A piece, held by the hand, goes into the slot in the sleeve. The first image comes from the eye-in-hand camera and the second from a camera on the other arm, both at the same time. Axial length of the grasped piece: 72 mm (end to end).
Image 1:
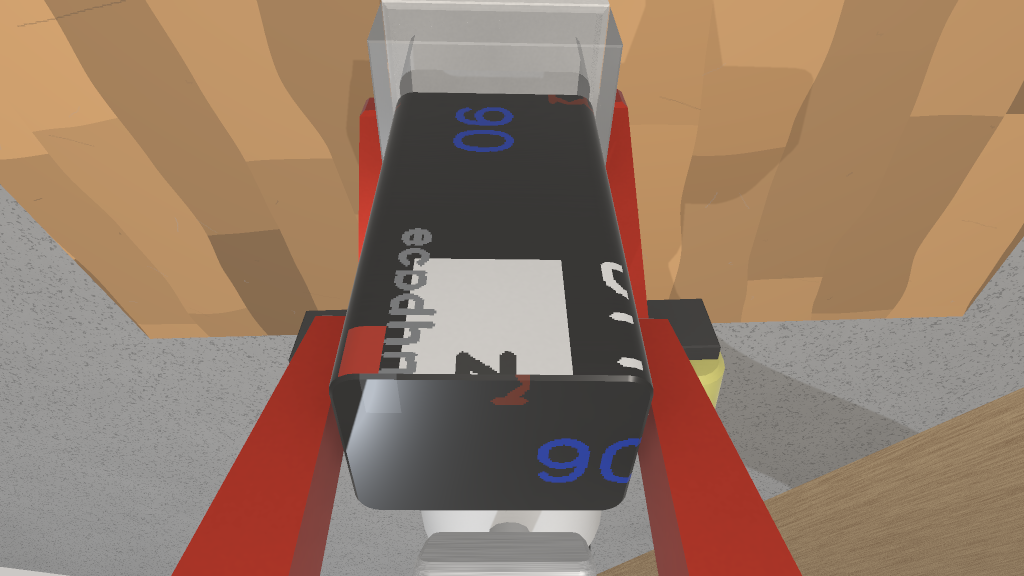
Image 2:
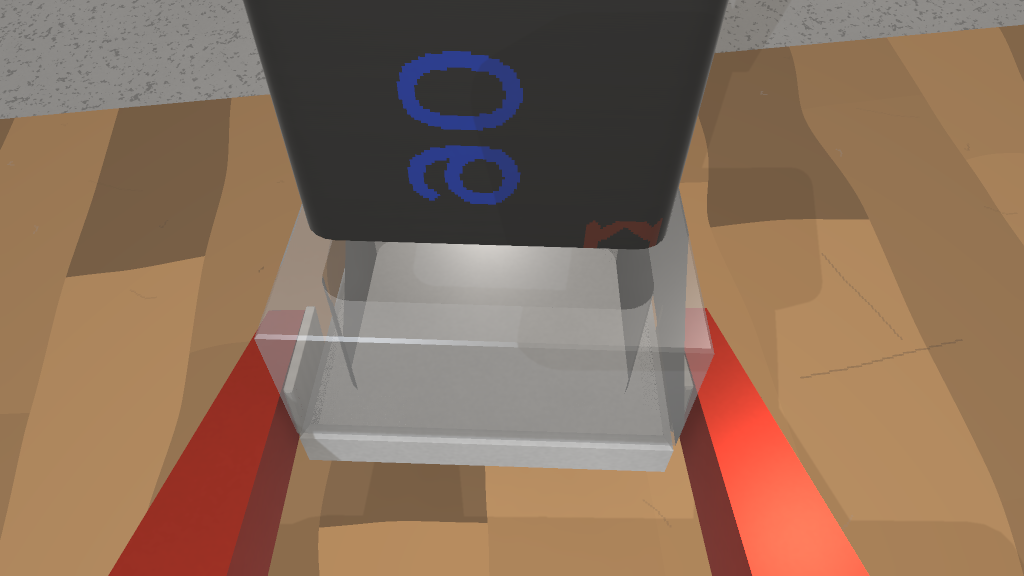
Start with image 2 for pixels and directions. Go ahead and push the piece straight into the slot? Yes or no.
Yes. It's lined up and straight, so push it straight in.
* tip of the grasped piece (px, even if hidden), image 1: x=494, y=161
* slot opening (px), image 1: x=494, y=139
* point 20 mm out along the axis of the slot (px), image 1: x=494, y=190
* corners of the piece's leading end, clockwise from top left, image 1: x=397, y=93, x=592, y=96, x=577, y=219, x=409, y=217
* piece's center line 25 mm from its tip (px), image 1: x=493, y=233
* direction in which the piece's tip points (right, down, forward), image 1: [-0.01, -0.69, 0.73]
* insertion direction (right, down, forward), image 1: [-0.01, -0.69, 0.73]
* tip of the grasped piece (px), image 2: x=492, y=158
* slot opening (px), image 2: x=492, y=213
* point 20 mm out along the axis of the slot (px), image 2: x=491, y=75
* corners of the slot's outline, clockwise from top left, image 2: x=362, y=137, x=632, y=145, x=658, y=310, x=315, y=299
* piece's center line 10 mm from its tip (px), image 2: x=491, y=84
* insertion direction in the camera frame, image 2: [-0.01, 0.65, 0.76]
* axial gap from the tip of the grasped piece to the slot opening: 9.0 mm
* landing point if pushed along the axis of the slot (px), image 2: x=492, y=213
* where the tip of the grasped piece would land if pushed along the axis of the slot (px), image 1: x=494, y=139
